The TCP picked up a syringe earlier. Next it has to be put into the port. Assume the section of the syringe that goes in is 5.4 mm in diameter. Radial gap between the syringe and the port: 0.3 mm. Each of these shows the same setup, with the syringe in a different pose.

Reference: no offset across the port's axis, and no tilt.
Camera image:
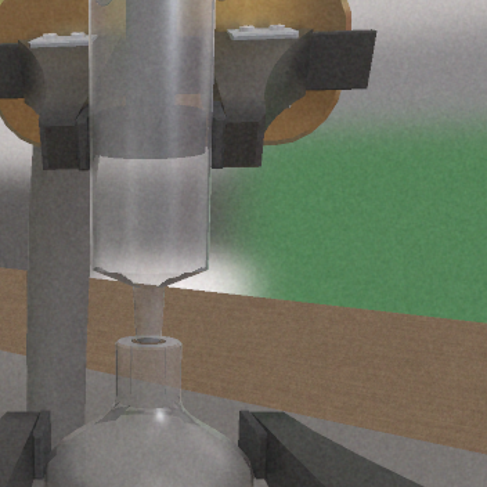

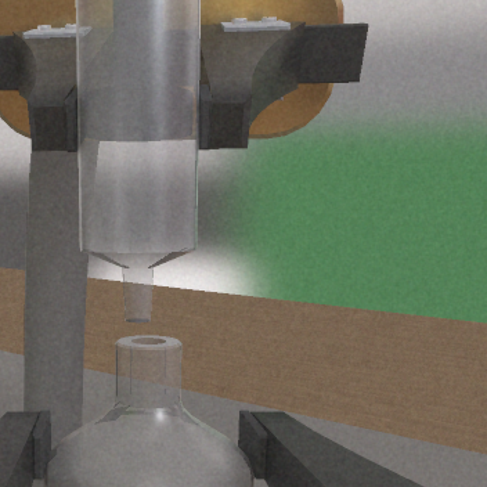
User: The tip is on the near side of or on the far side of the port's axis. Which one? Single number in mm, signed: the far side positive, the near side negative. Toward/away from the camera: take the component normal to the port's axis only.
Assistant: 1.5
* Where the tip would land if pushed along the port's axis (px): (137, 339)
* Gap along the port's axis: 3.3 mm

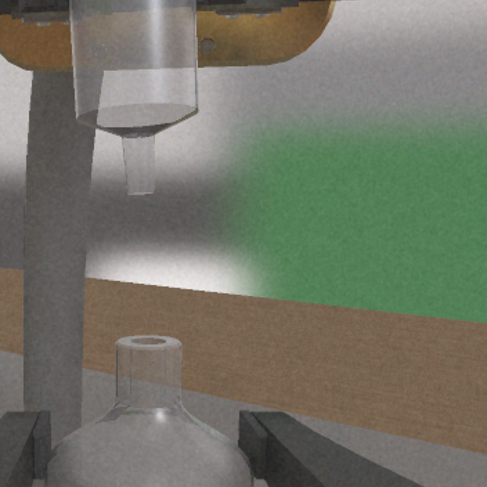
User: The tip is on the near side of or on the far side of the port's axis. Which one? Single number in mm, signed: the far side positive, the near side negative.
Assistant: 0.0
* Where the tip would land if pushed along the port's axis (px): (139, 340)
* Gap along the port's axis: 24.8 mm

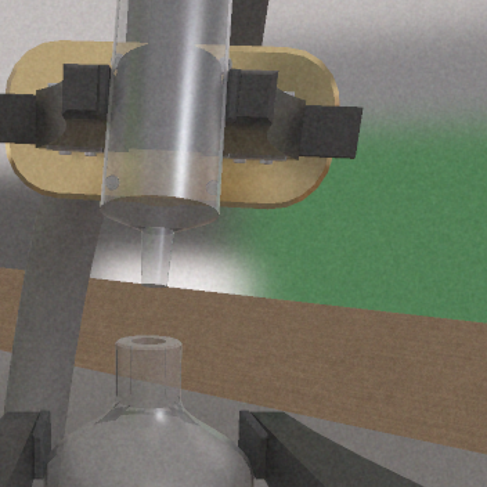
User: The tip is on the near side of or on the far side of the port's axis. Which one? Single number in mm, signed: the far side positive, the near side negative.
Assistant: -2.1
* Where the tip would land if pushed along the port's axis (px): (153, 343)
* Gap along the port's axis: 9.7 mm
